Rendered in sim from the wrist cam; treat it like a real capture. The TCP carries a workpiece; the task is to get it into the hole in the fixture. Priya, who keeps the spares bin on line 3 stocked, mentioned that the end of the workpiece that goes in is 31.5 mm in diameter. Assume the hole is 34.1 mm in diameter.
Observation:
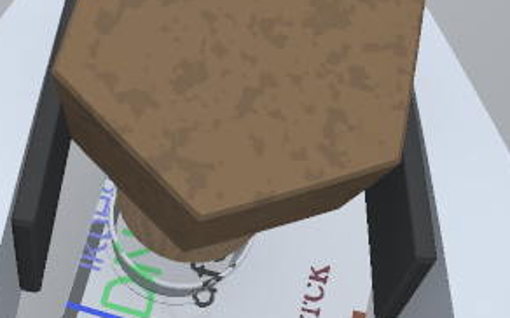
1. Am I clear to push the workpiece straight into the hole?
Yes. It's lined up and straight, so guide it straight in.
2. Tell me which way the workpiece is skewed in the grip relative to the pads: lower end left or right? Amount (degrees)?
0°
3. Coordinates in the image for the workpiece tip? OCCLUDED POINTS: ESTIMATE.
[192, 189]
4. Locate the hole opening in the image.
[183, 215]
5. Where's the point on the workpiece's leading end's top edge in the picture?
[192, 126]
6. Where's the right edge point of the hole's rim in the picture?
[253, 214]
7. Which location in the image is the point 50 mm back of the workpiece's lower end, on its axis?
[215, 126]
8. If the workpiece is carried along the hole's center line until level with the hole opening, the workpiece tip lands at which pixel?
[183, 213]
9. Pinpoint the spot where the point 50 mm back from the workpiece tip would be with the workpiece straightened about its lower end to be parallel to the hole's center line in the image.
[216, 126]
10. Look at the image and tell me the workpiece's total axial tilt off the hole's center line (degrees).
0°
